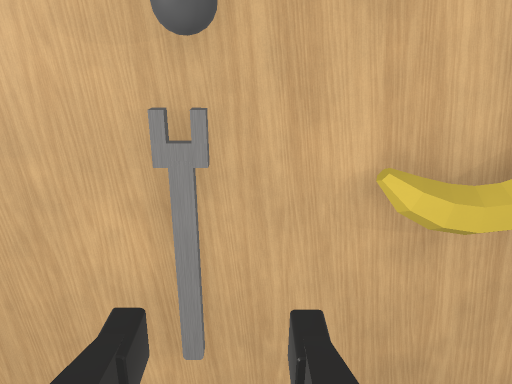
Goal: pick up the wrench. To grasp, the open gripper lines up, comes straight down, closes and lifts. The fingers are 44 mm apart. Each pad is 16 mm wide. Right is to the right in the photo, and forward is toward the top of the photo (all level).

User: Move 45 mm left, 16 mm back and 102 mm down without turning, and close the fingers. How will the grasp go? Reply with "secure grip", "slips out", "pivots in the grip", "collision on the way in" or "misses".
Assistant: misses

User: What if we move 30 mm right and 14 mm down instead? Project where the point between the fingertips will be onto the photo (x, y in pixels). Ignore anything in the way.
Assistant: [307, 305]

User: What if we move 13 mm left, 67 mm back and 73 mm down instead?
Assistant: [210, 340]

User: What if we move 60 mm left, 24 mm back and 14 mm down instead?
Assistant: [60, 362]

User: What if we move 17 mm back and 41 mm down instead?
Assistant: [228, 300]
